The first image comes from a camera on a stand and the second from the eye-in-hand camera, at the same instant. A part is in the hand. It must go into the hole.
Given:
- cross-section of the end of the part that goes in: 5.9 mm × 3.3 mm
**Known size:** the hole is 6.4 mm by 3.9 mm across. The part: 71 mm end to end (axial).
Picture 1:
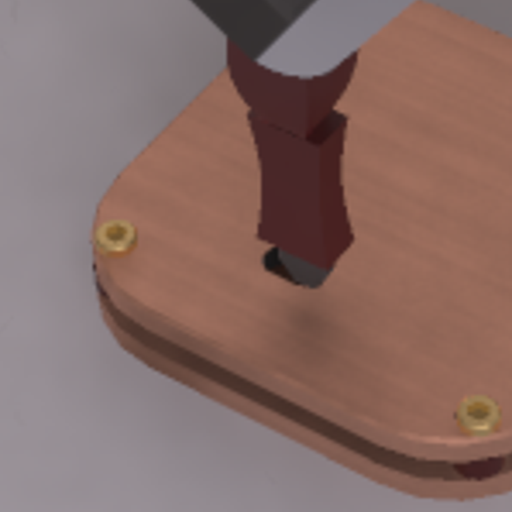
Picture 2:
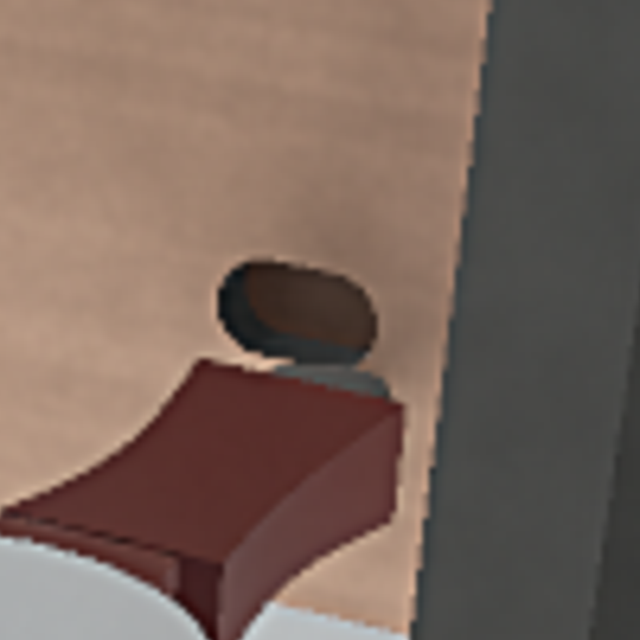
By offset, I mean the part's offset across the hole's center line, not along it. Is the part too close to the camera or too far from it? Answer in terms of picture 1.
Too close
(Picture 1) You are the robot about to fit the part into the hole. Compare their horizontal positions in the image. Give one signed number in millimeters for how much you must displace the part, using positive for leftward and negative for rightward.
+1 mm
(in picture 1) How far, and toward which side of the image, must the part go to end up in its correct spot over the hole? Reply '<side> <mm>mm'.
left 1mm
